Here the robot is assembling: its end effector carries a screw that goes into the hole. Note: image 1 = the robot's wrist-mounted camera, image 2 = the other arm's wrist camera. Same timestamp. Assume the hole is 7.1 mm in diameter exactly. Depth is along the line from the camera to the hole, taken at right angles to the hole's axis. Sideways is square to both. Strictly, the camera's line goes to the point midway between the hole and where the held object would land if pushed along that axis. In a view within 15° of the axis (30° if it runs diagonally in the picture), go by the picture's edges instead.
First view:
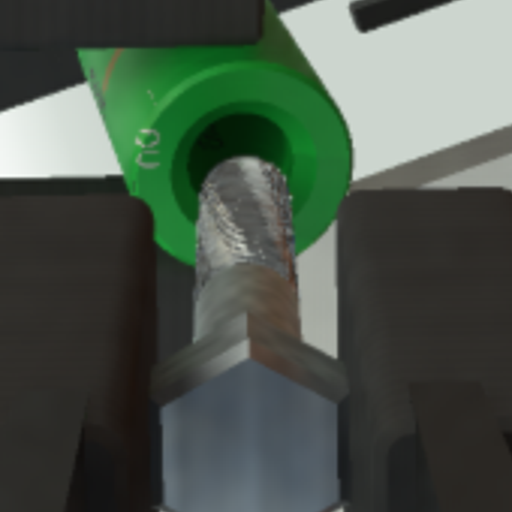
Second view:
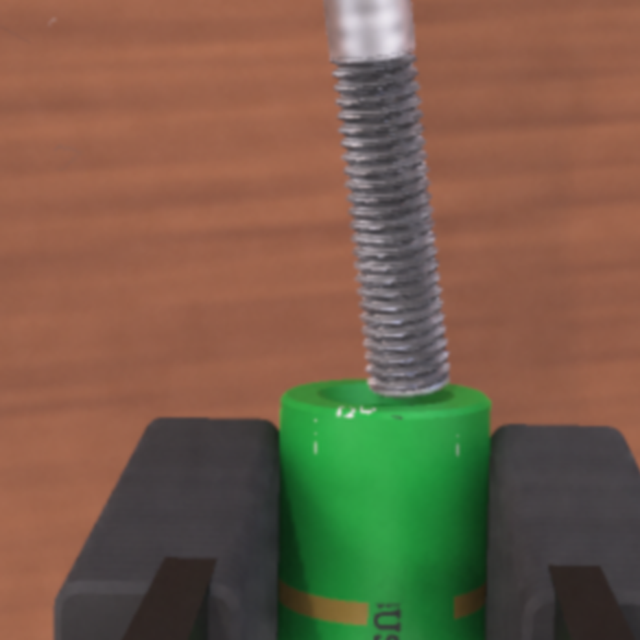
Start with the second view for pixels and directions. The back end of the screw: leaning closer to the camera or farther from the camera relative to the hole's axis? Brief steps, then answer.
If it were straight, the screw would be seen about 81° from end-on
It's seen about 70° from end-on
Its back end leans 81 - 70 = 11° closer to the camera, so its tip points farther from the camera
=> closer

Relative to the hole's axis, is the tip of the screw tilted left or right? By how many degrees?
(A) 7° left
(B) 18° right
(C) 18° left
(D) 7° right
D

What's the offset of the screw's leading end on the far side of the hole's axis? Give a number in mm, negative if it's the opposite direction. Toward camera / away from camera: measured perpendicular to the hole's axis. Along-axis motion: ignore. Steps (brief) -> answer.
The second view: tip at [410, 384], hole at [385, 394]
The first view: tip at [244, 199], hole at [244, 170]
Let g be the gap along the axis, d the offset away from the second view's camera, and s the offset to the right in the second view
s ≈ 1.7 mm
In the second view it looks 0.7 mm out along the axis: 0.99 g + 0.17 d = 0.7
In the first view it looks -0.8 mm across the axis (right is positive): 0.9 d - 0.44 s = -0.8
Solving: g = 0.7 mm, d = -0.1 mm
=> -0.1

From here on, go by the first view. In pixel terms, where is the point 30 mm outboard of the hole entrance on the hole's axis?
[351, 379]

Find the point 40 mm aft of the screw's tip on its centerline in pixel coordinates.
[249, 418]

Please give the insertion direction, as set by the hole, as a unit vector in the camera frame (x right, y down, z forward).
[-0.18, -0.27, 0.95]

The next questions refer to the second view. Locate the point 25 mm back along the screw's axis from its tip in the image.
[370, 33]

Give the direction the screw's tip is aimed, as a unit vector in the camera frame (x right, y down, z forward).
[0.11, 0.96, 0.25]

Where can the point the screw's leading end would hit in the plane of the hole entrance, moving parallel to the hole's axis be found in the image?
[409, 394]

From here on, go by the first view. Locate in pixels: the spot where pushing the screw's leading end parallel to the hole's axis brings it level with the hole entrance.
[242, 195]
